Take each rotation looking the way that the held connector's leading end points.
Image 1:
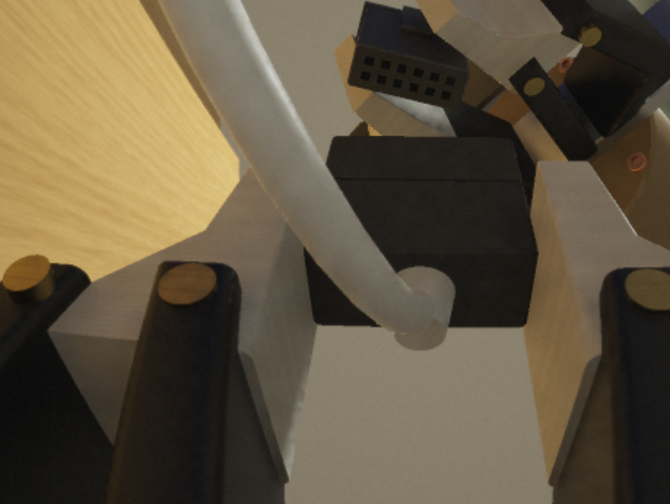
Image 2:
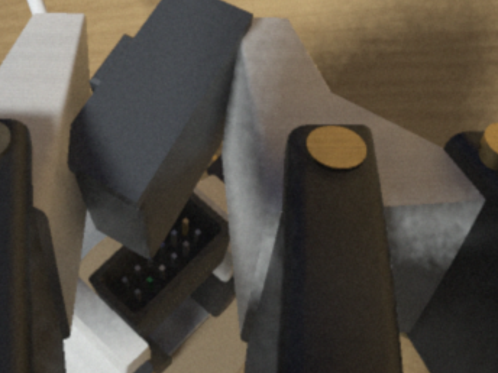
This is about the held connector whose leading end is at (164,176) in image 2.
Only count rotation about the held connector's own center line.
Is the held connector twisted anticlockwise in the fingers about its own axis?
No

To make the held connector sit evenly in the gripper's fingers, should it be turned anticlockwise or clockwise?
Anticlockwise
